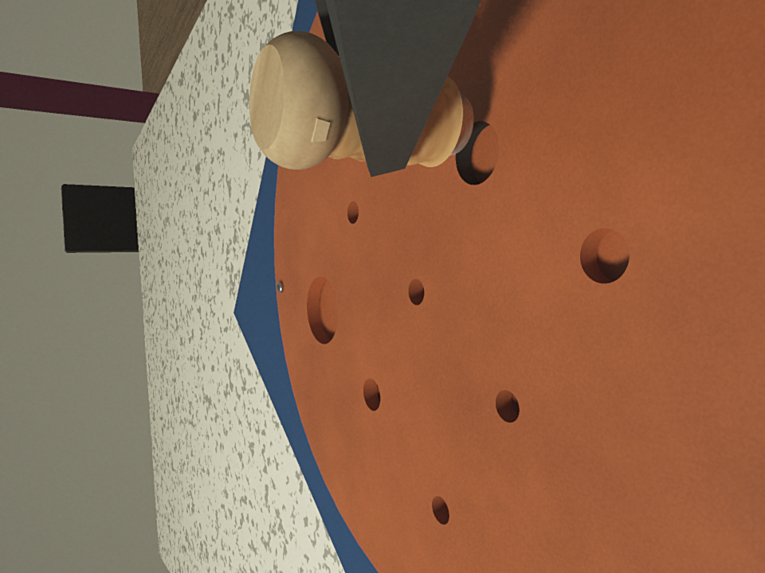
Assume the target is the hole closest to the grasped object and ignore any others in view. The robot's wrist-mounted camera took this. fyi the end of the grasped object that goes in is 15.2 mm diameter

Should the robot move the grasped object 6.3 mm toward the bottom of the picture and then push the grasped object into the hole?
Yes. It's already straight, so go ahead.
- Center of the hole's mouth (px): (476, 153)
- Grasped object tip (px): (454, 124)
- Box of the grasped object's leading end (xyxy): [436, 94, 473, 154]
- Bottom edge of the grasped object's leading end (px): (449, 154)
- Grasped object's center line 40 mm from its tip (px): (306, 104)
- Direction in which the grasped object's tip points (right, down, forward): [0.85, -0.05, 0.53]
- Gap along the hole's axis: 9.0 mm
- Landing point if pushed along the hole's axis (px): (481, 128)
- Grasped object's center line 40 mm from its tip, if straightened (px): (308, 102)
